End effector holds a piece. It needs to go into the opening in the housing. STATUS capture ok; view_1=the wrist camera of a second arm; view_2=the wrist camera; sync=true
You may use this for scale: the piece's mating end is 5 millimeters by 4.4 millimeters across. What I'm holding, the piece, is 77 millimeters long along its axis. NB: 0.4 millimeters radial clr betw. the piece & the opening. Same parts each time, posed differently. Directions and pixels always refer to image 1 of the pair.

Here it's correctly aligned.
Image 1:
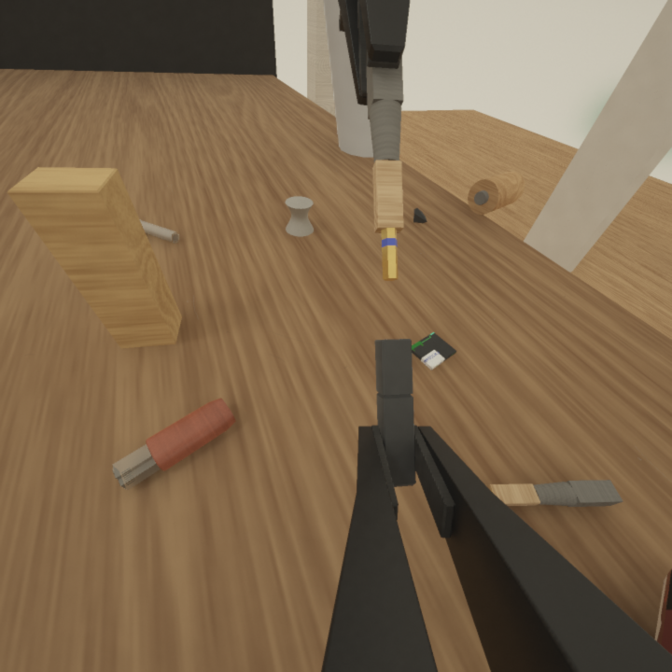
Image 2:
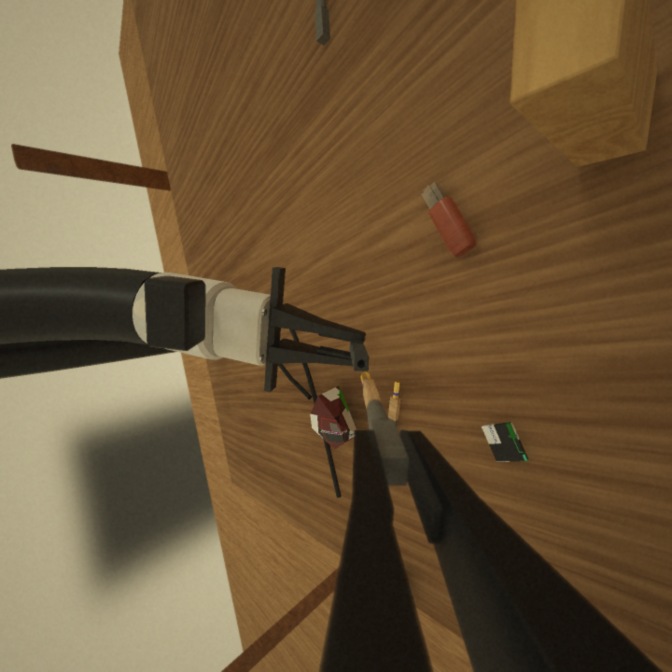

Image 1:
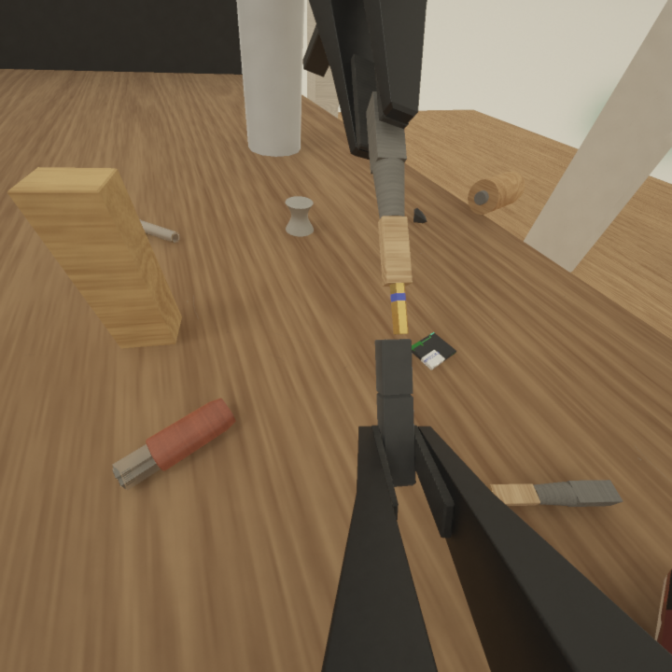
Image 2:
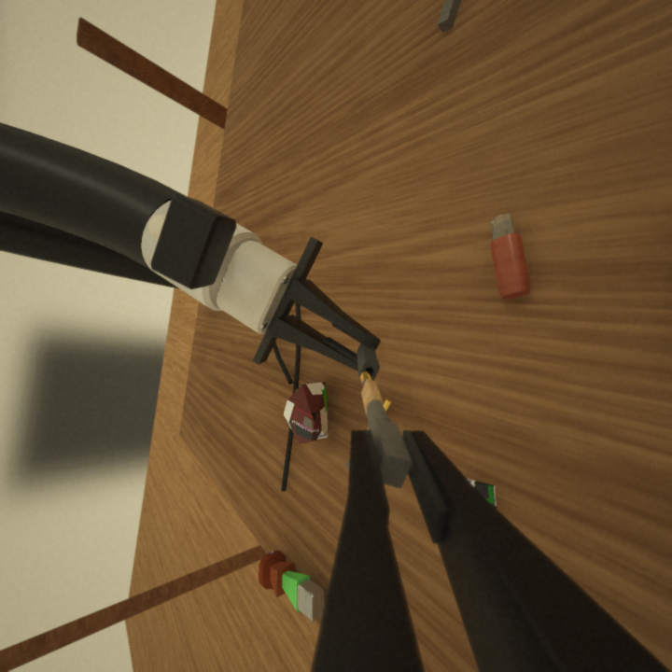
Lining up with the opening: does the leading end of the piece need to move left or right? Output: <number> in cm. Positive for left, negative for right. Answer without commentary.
0.3
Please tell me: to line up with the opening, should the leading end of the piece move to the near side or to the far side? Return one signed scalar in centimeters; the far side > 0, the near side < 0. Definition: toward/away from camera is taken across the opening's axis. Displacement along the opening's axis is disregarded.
0.1
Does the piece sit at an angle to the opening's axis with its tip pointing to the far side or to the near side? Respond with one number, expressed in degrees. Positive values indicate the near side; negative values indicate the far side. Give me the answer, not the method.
2

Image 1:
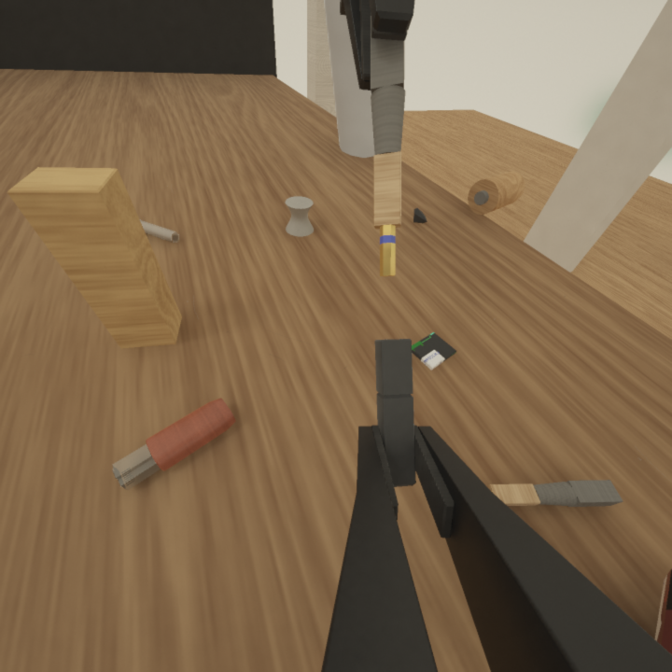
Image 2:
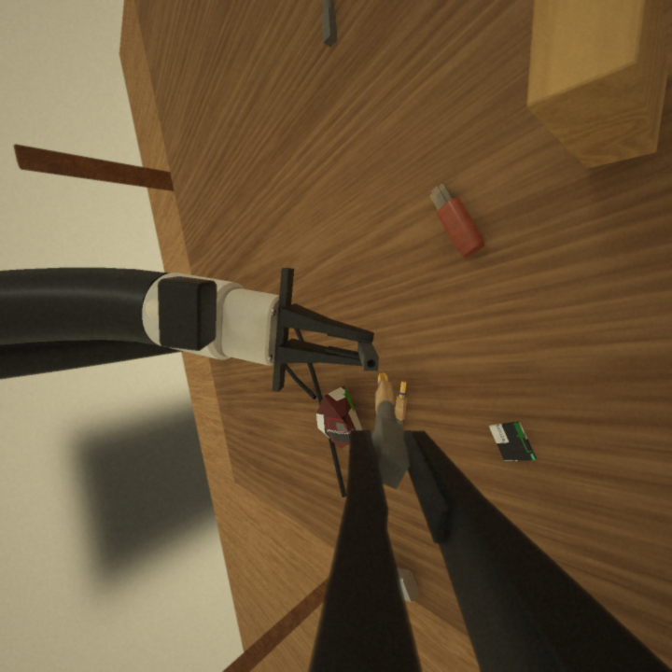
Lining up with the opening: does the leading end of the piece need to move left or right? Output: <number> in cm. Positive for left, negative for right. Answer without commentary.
-0.1
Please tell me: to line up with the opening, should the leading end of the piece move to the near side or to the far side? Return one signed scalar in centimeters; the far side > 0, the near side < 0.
-0.3
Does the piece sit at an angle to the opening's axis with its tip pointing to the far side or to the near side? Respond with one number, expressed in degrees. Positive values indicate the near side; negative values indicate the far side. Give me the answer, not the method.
-8
